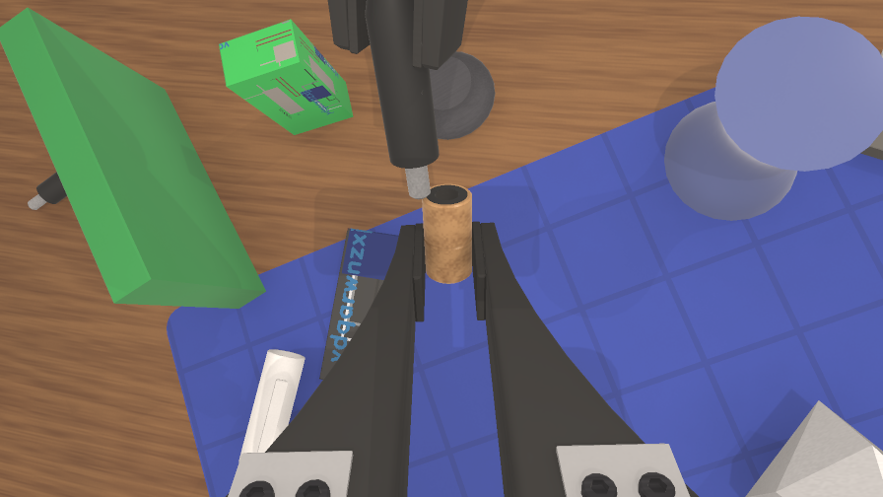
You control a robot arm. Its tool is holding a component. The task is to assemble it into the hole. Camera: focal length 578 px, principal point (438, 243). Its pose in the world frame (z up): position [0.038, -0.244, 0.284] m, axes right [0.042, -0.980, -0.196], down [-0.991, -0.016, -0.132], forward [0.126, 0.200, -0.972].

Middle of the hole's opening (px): (446, 194)
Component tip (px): (420, 195)
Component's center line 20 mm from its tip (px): (409, 121)
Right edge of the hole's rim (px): (459, 194)
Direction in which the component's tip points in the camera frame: [0.11, 0.81, 0.58]
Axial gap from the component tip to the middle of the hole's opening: 0.0003 m
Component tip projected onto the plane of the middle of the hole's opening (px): (420, 196)
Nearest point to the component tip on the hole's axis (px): (446, 193)
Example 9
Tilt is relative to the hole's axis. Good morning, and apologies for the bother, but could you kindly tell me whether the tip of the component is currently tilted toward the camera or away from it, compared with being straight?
Away
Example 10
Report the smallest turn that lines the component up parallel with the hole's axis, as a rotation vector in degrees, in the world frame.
[2, 3, -3]
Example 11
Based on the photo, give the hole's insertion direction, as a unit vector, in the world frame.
[-0.77, 0.06, -0.64]
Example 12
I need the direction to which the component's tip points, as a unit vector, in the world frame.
[-0.73, 0.00, -0.69]
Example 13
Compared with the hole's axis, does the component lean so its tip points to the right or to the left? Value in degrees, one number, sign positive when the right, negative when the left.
+4
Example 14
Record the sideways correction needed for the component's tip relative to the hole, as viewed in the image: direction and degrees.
Left, 4°
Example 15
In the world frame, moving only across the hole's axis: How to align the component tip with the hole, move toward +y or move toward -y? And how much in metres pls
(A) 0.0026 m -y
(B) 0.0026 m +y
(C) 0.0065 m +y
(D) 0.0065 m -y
D
